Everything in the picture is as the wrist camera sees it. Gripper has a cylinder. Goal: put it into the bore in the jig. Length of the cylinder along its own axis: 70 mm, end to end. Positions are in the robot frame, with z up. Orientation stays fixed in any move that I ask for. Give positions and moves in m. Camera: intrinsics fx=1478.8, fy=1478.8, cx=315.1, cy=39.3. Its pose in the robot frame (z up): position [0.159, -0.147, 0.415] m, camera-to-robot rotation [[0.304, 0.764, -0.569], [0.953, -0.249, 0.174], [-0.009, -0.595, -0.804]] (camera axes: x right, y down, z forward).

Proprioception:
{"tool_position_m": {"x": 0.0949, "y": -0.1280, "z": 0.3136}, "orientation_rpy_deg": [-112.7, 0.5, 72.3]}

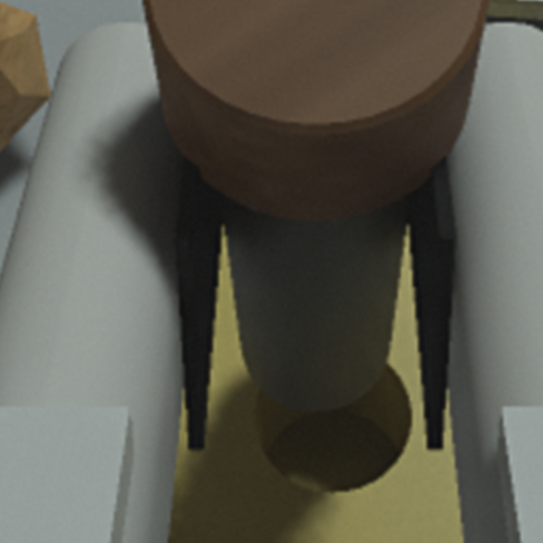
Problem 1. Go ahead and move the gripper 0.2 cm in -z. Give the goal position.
{"x": 0.0949, "y": -0.1280, "z": 0.3116}
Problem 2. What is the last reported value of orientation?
[-112.7, 0.5, 72.3]
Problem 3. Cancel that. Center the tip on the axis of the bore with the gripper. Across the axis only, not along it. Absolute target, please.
{"x": 0.0995, "y": -0.1276, "z": 0.3136}
